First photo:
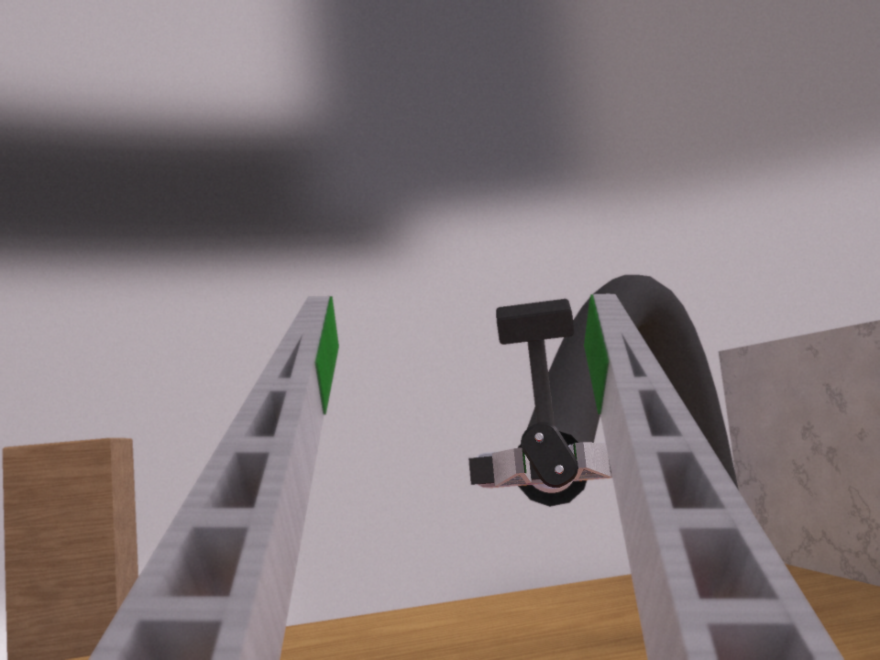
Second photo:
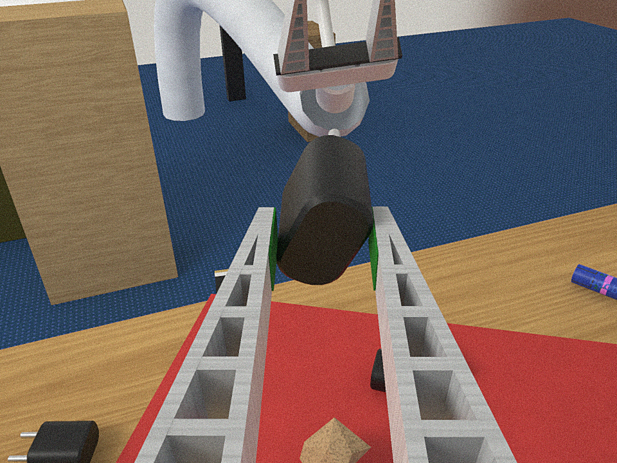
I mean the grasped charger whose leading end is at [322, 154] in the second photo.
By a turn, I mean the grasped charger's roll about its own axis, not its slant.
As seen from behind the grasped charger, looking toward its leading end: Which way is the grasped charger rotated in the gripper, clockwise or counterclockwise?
clockwise

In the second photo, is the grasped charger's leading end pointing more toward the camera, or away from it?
away

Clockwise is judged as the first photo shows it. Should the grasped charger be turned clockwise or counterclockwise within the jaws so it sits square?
clockwise
